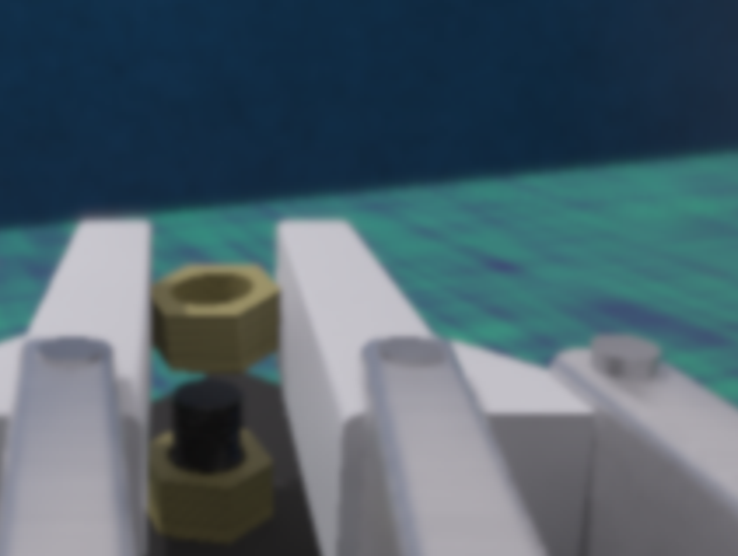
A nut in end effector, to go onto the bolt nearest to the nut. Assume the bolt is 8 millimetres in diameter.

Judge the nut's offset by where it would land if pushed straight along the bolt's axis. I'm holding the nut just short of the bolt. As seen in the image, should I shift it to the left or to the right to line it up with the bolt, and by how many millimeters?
To the left, 1.0 mm
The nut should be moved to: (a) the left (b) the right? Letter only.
a
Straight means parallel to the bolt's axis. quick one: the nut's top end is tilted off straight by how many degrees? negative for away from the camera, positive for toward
+3.2°
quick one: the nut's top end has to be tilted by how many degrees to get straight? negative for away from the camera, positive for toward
-3.2°
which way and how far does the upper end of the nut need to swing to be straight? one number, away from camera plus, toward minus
+3.2°
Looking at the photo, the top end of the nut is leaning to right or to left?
left
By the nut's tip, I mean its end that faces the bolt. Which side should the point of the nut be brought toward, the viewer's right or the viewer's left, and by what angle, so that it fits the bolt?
The viewer's left, 5.4°
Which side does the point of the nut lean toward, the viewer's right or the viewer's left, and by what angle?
The viewer's right, 5.4°
